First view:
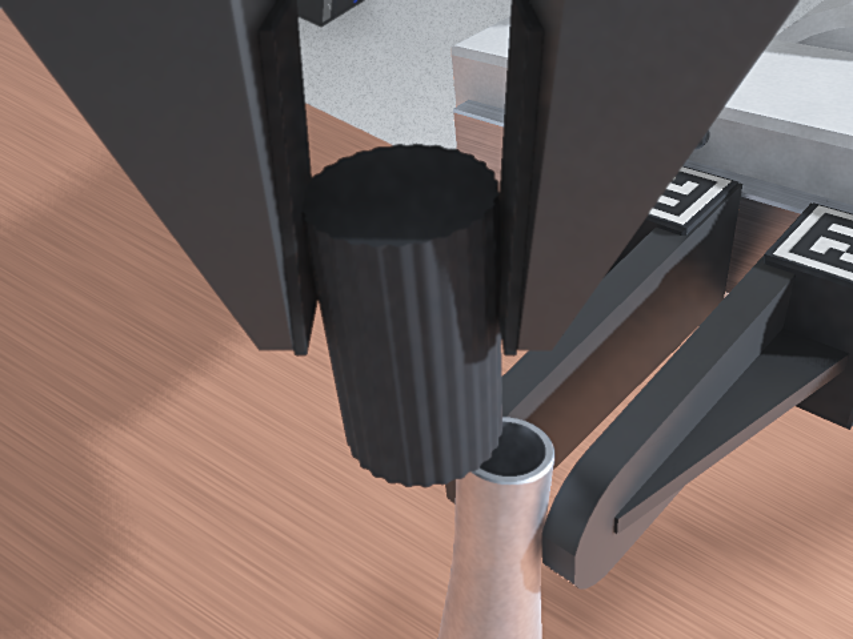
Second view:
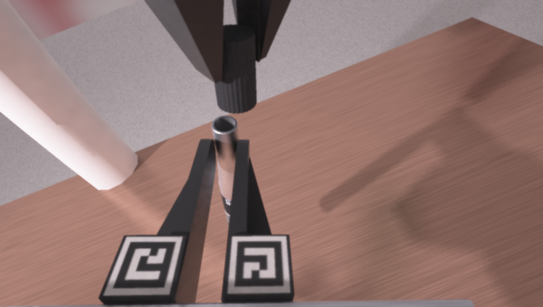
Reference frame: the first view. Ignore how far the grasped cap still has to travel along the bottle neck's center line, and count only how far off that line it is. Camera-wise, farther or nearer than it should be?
Nearer
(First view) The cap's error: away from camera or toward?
Toward the camera.
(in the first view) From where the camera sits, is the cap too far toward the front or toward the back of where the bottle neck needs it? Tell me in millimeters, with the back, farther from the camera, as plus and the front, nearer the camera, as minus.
-2.7 mm
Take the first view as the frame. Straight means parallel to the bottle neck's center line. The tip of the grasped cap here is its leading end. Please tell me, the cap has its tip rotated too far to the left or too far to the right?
Too far to the right.
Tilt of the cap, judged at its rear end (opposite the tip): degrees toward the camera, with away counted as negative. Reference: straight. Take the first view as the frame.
5.7°
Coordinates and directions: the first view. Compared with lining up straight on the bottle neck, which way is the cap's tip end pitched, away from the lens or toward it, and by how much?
Away from the lens, 5.7°
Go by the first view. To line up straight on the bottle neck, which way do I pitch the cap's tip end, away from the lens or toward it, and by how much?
Toward the lens, 5.7°
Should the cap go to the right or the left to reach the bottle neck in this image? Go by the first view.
The right
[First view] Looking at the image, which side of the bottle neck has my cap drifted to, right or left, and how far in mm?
Left, 8.9 mm
